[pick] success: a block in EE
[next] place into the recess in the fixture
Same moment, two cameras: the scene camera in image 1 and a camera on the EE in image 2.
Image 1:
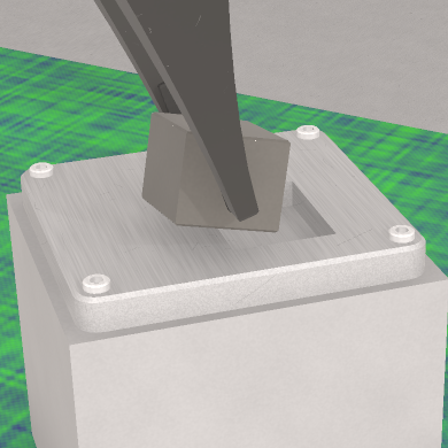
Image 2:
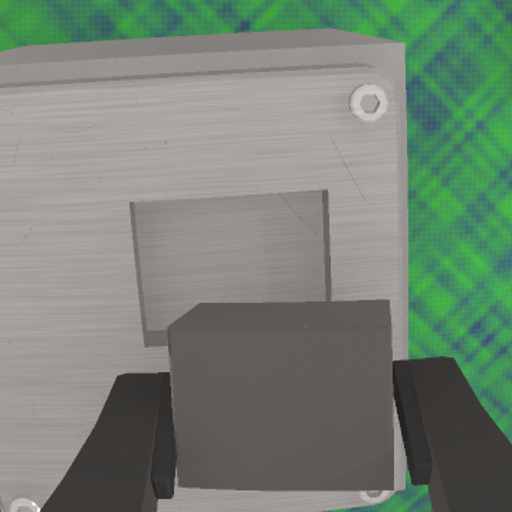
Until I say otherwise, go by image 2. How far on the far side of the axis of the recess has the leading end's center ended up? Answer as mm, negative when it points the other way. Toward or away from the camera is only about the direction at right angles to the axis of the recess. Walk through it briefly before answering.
Image 2: leading end at (296, 373), recess at (233, 271)
Image 1: leading end at (207, 215), recess at (263, 214)
Let g be the gap along the axis, d the offset away from image 2's camera, and s the offset to the right in image 2
s ≈ 6.6 mm
In image 2 it looks 17.7 mm out along the axis: 0.34 g + 0.94 d - 0.07 s = 17.7
In image 1 it looks -0.1 mm out along the axis: 0.9 g - 0.18 d - 0.39 s = -0.1
Solving: g = 6.2 mm, d = 17.1 mm
=> 17.1

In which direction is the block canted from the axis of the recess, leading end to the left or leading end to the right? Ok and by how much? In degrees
Right, 10°

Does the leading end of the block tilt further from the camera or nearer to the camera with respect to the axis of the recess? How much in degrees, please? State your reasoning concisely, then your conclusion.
Leading end at (296, 373)
20 mm back along its center line: (280, 411)
If it were straight, that would be at (314, 439)
The difference has a component of 30.3 px nearer to the camera
At about 6.07 px/mm, that's 30.3 / 6.07 = 5.0 mm
Its back end leans asin(5.0 / 20) = 14° that way, so its leading end points further from the camera
=> Further, 14°

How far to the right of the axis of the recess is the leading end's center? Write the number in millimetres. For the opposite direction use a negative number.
6.6
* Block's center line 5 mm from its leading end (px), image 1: (210, 194)
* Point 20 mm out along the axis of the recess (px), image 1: (262, 136)
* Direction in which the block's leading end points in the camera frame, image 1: [-0.13, 0.97, 0.22]
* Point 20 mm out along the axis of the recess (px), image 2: (240, 321)
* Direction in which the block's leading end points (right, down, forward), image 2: [0.11, 0.10, 0.99]
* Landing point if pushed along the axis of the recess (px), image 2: (292, 356)
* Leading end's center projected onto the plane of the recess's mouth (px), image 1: (208, 239)
